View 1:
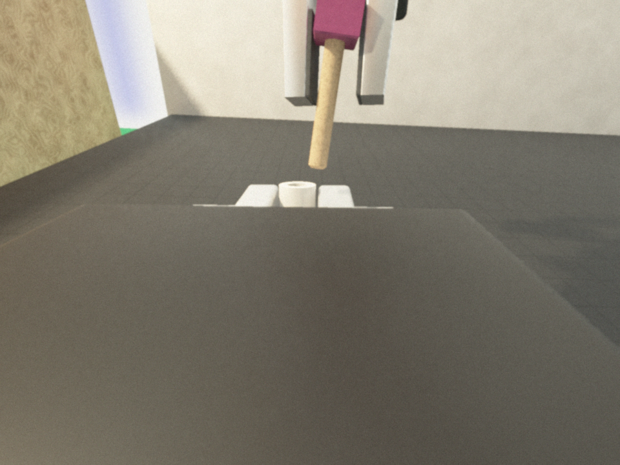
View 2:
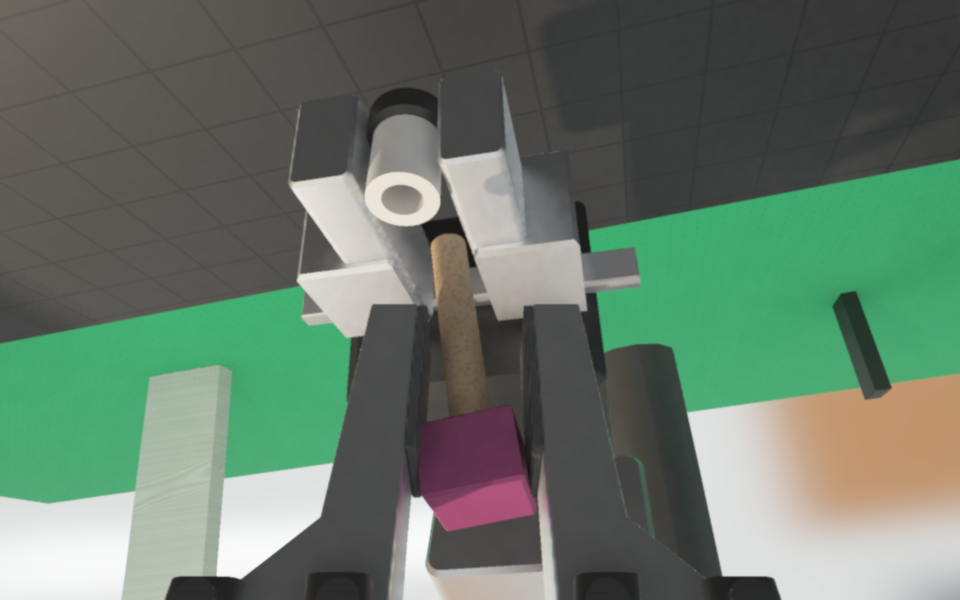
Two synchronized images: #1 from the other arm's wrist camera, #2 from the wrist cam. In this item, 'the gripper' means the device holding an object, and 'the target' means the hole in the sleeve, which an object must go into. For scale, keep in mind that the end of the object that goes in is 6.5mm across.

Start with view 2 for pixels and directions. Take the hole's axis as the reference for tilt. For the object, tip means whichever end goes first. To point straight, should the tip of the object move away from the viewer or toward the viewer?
toward
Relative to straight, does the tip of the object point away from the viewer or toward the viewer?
away
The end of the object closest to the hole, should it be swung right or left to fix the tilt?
It should be swung right.
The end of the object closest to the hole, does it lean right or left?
It leans left.
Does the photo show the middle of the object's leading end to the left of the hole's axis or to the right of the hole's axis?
Right
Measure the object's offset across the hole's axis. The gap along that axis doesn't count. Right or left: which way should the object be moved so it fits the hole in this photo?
left
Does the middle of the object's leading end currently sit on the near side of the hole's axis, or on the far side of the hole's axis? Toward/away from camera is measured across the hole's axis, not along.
Far side
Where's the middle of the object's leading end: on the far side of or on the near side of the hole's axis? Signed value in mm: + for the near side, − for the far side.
-3
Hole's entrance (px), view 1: (297, 184)
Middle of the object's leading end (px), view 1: (317, 168)
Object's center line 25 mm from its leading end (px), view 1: (327, 93)
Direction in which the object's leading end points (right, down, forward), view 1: [-0.13, 0.94, 0.30]
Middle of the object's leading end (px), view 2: (447, 242)
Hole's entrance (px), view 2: (402, 200)
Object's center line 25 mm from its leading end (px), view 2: (462, 351)
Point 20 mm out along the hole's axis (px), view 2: (394, 283)
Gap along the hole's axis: 7 mm
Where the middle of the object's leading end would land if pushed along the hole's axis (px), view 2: (448, 215)
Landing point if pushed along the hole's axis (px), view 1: (316, 187)
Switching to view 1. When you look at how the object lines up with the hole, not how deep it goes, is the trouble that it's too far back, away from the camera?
No
